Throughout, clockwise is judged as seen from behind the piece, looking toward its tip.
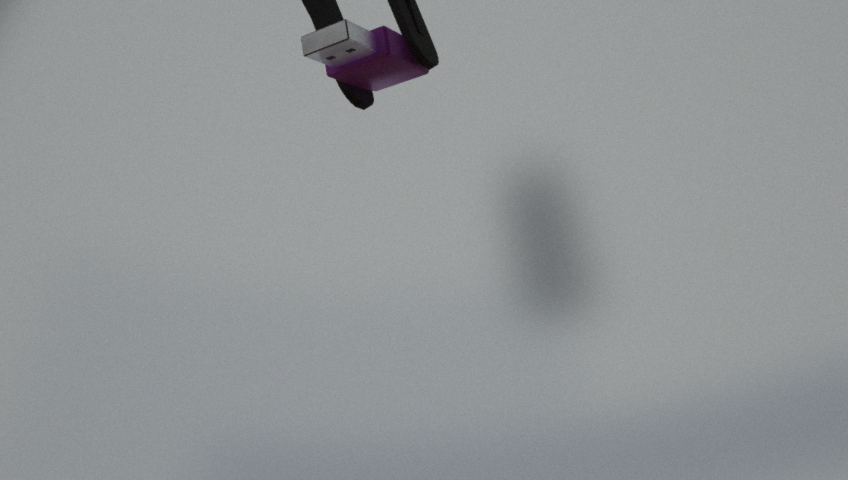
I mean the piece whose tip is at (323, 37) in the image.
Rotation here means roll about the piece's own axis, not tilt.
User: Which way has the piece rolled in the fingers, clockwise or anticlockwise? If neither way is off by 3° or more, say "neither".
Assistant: anticlockwise

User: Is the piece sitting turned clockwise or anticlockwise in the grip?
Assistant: anticlockwise

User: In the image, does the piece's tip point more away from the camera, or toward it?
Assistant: toward
